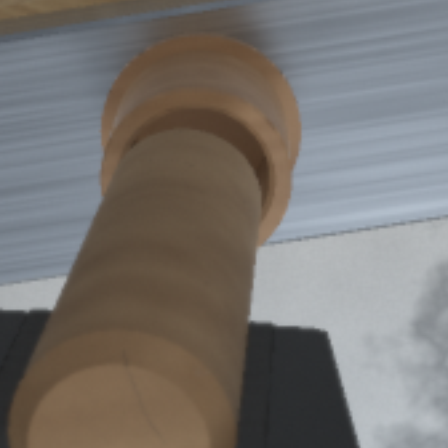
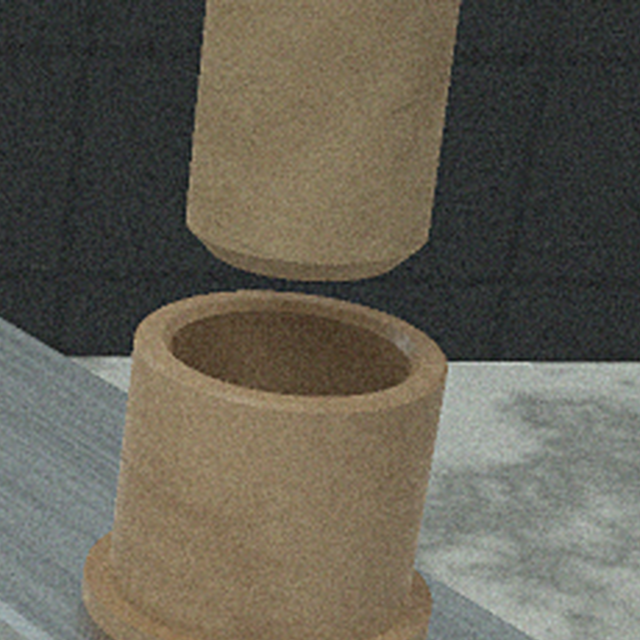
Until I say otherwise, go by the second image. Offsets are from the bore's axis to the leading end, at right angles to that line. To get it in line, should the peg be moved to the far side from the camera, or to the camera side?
To the camera side, 1.1 mm.
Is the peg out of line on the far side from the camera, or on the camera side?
On the far side from the camera, 1.1 mm.
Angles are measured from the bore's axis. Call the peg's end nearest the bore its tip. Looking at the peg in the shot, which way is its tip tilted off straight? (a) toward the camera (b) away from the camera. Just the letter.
a
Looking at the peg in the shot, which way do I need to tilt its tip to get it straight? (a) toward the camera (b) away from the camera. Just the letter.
b
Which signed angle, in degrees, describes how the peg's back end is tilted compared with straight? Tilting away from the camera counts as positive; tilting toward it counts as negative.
+2°
